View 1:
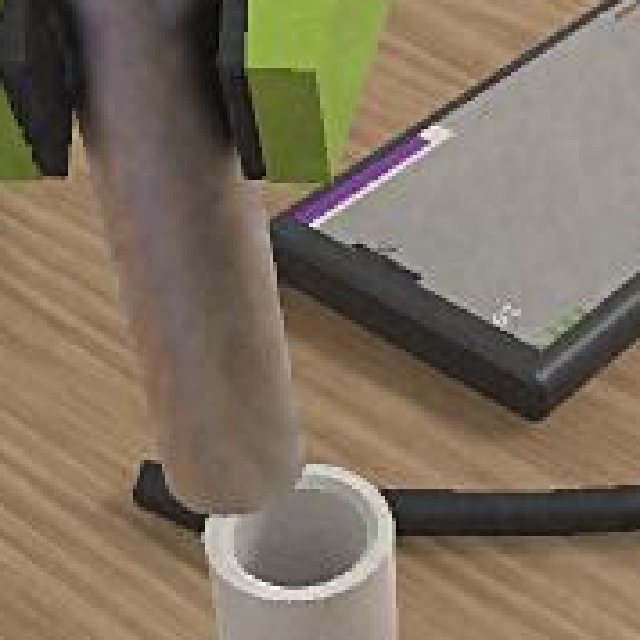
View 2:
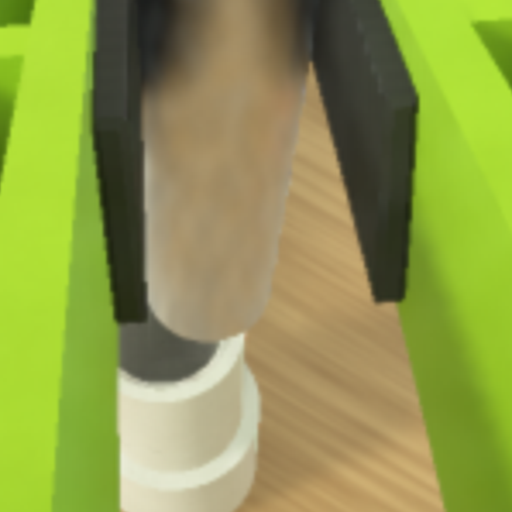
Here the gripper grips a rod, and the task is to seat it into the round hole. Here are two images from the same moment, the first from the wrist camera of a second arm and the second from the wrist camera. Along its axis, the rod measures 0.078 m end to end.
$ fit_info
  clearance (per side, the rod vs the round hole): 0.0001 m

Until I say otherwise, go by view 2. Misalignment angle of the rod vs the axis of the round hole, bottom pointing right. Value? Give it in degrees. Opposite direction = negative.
-2.7
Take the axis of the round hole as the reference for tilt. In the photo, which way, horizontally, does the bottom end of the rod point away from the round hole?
Left
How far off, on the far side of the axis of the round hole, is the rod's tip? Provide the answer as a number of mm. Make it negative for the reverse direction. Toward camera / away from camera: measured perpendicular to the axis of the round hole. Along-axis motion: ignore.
0.3
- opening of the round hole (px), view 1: (298, 529)
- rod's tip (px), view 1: (235, 465)
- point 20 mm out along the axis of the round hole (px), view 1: (280, 350)
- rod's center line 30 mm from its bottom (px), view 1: (172, 156)
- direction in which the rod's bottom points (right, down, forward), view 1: [0.03, 0.69, 0.72]
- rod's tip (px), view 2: (208, 284)
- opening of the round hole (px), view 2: (162, 325)
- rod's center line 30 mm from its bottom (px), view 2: (221, 99)
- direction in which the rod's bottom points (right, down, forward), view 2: [0.01, 0.66, 0.76]
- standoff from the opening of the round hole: 7.9 mm
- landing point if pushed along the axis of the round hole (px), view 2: (209, 318)
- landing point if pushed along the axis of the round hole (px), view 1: (244, 532)
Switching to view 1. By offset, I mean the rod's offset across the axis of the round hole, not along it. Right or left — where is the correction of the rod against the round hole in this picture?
Right
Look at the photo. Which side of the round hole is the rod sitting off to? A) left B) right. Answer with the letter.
A
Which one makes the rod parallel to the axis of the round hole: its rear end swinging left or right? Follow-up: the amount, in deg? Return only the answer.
right, 2.7°
